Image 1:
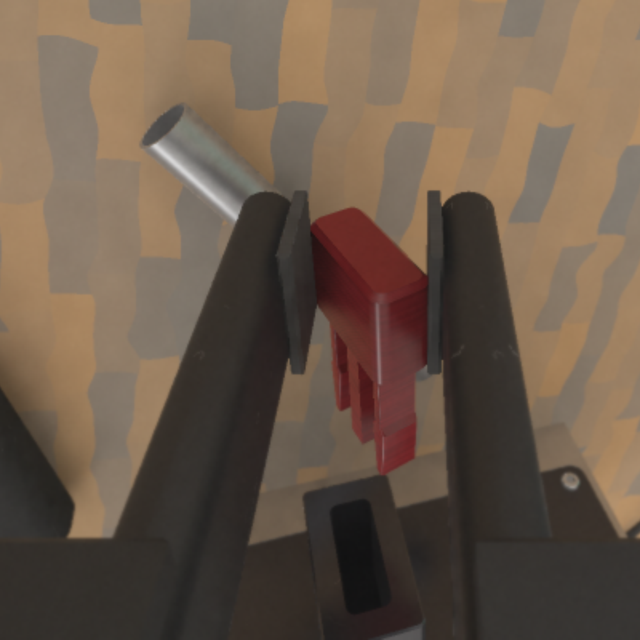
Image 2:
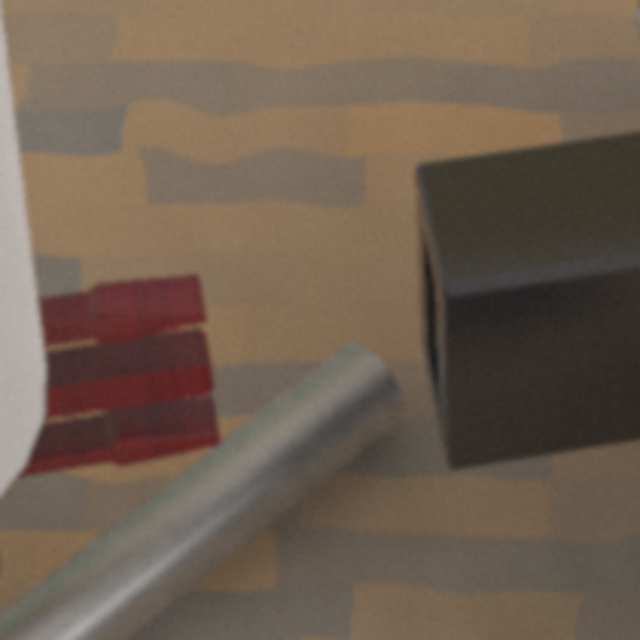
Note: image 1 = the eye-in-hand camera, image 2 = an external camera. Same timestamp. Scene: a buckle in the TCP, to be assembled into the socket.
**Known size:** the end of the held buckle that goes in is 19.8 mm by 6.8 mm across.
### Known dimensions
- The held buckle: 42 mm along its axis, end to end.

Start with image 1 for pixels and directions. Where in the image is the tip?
[374, 430]

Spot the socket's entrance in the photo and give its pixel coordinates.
[359, 552]

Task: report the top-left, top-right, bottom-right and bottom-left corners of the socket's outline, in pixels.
[328, 506], [369, 496], [393, 604], [347, 617]

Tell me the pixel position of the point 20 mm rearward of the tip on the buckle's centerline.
[370, 350]

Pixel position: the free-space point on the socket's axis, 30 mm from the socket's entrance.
[351, 446]

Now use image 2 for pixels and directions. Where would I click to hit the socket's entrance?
[431, 319]

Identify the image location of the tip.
[210, 359]

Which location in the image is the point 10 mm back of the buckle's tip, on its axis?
[116, 374]

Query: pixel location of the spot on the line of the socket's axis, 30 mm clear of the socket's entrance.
[144, 363]

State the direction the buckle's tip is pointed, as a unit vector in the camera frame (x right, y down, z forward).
[0.98, -0.13, 0.15]

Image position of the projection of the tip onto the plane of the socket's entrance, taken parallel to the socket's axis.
[424, 326]

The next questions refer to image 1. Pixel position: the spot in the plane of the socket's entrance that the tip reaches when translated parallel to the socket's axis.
[377, 508]

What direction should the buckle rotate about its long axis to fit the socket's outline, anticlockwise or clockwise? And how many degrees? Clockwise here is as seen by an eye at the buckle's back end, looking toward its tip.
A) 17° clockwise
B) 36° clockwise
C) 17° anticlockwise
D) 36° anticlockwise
A

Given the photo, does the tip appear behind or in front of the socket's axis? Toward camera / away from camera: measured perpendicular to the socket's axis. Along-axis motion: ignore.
behind

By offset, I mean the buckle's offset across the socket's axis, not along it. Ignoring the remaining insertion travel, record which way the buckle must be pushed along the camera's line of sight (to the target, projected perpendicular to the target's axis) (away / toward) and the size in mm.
Toward, 8 mm

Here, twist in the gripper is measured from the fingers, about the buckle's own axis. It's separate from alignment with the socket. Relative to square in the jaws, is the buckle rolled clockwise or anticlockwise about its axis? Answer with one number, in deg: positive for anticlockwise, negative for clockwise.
+32
